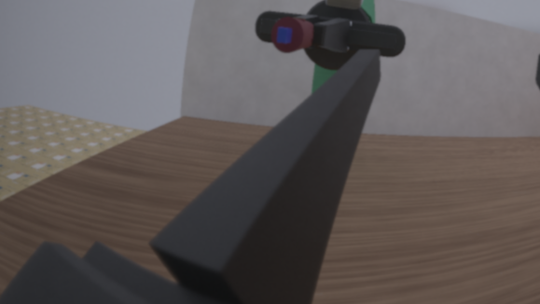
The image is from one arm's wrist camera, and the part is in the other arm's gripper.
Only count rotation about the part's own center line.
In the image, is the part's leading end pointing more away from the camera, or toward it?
Toward

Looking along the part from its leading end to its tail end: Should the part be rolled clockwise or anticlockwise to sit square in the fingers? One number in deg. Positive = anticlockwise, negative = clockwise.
-1
